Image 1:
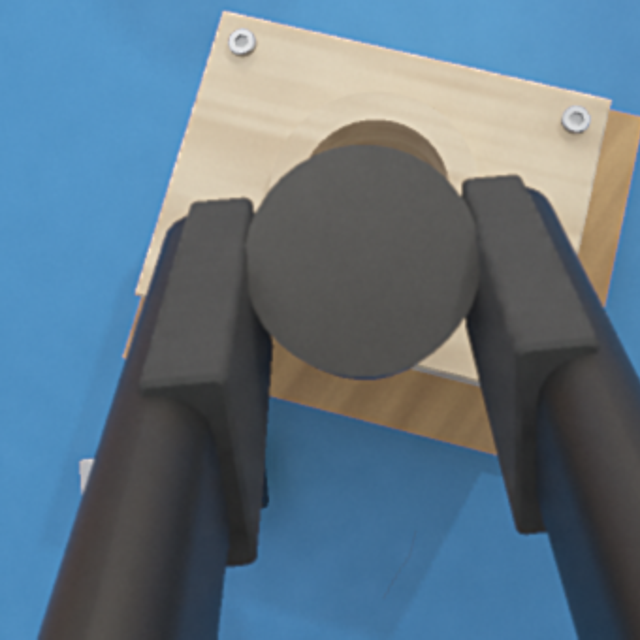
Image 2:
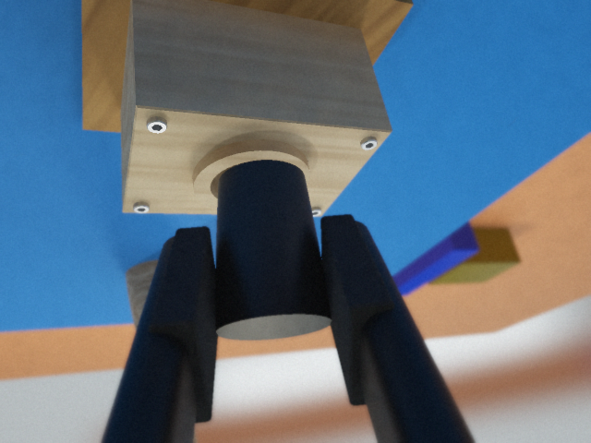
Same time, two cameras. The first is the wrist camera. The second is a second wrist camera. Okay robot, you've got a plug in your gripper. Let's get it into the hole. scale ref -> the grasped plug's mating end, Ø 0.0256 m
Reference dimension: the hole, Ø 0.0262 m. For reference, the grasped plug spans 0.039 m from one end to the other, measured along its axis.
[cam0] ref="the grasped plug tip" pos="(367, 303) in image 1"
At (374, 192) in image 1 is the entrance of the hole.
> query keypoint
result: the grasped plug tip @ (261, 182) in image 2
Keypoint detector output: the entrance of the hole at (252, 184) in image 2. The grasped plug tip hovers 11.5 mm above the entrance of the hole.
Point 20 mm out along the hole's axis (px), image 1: (366, 164)
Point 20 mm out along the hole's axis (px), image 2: (261, 243)
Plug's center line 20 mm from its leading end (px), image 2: (268, 253)
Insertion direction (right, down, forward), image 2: [-0.17, -0.89, 0.43]
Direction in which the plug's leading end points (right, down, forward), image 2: [-0.10, -0.91, 0.40]
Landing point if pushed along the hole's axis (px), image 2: (256, 146)
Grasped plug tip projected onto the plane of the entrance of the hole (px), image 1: (372, 310)
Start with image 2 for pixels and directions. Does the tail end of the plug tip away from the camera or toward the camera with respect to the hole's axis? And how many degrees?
Away, 2 degrees
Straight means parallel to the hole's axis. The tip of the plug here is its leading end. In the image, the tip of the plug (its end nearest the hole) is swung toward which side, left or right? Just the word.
right
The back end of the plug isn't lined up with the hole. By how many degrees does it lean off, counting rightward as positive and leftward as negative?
-4°
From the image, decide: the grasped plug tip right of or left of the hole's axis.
Right
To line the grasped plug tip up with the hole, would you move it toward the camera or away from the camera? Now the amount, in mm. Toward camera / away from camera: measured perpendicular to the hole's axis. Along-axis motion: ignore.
Away, 20 mm
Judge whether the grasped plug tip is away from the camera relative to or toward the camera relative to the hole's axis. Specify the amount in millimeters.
Toward, 20 mm
